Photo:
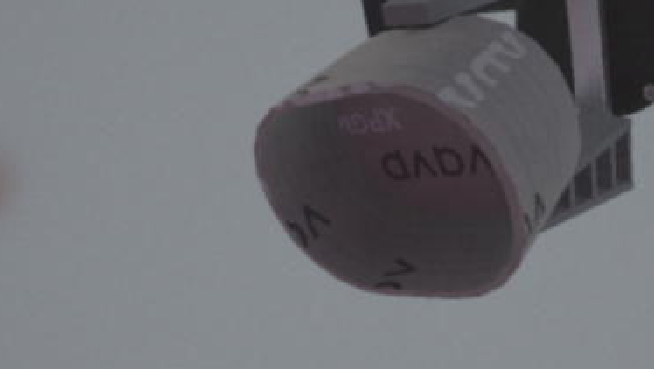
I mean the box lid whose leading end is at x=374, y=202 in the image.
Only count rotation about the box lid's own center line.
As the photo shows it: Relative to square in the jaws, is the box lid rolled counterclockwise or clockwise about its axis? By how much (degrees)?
9° counterclockwise
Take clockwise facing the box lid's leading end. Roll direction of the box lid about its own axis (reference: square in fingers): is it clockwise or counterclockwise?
counterclockwise
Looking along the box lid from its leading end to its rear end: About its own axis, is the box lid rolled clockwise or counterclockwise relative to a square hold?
counterclockwise
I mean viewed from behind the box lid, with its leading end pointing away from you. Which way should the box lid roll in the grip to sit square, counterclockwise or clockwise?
counterclockwise
